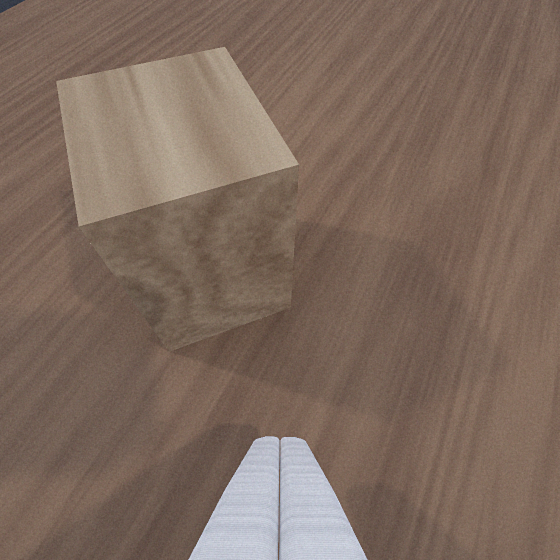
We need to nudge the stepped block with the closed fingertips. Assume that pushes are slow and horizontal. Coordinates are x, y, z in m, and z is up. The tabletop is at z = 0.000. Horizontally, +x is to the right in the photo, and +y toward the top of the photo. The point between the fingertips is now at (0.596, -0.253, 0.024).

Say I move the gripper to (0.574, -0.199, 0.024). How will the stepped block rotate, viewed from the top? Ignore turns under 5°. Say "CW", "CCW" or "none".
none
